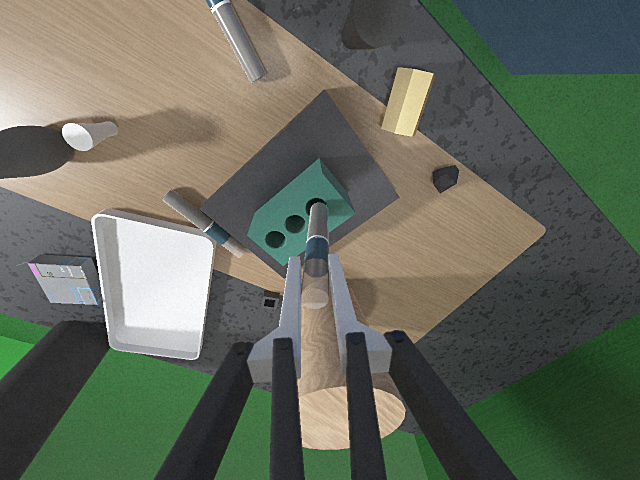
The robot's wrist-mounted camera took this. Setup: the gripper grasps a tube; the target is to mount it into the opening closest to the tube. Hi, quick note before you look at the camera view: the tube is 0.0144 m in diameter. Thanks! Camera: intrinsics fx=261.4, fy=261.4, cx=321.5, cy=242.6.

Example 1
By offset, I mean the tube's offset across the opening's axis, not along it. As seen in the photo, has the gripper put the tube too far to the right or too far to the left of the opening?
It has put it too far to the right.
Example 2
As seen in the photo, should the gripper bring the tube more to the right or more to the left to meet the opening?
It should bring it more to the left.
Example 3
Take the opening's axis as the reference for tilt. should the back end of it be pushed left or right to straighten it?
right
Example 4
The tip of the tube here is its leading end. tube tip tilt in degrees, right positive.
5
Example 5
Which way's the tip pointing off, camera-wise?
Toward the camera.
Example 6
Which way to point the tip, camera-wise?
Away from the camera.
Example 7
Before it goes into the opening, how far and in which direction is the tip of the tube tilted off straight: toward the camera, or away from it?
2° toward the camera
